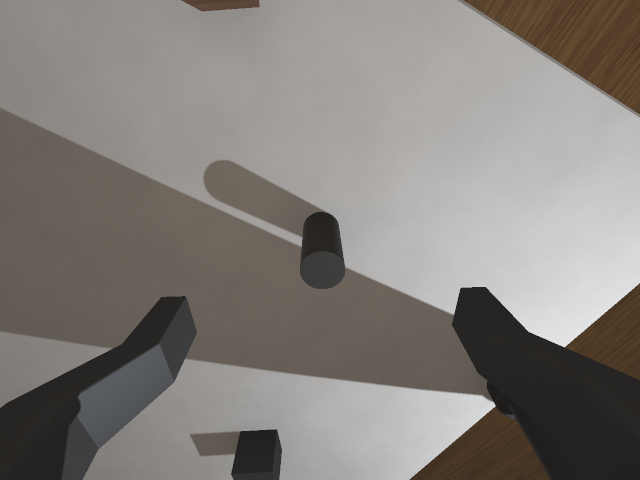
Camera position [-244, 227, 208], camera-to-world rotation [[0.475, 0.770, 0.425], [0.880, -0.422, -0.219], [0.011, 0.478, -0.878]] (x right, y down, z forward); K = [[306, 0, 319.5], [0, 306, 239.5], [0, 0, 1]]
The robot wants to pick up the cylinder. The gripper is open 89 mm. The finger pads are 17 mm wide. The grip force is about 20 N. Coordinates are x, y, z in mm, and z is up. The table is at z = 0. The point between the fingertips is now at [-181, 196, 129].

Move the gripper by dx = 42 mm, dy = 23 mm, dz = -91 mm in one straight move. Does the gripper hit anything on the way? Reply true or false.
true

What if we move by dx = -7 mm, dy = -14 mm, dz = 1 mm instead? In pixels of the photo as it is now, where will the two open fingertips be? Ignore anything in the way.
[144, 317] and [409, 309]

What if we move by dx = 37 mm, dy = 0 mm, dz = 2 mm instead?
[253, 382] and [485, 376]

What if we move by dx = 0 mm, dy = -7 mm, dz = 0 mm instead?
[176, 322] and [436, 314]

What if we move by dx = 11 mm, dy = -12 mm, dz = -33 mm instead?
[213, 290] and [408, 284]
